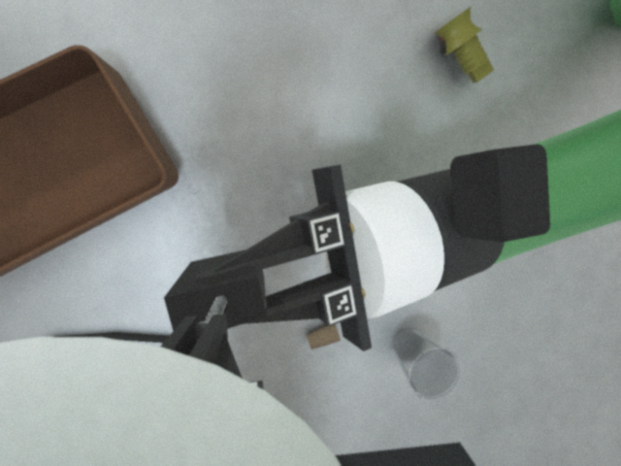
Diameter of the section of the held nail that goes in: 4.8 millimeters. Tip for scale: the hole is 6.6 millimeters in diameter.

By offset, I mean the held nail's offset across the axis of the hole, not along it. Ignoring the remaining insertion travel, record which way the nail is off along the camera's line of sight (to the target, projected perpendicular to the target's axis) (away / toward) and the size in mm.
Toward, 6 mm
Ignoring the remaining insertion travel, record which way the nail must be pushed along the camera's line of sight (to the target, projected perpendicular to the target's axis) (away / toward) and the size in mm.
Away, 6 mm
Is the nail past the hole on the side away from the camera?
No
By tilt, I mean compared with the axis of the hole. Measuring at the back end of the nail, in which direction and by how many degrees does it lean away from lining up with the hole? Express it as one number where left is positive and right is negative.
+3°
